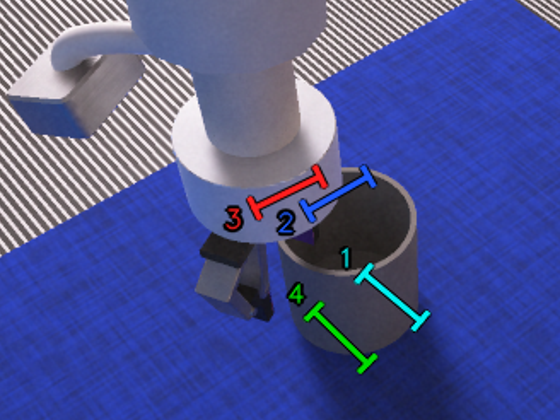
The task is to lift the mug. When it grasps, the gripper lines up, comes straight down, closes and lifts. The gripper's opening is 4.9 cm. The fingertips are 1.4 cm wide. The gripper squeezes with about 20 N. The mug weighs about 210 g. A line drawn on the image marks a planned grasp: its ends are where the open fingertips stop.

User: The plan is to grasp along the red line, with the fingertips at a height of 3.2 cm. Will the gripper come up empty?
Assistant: Yes
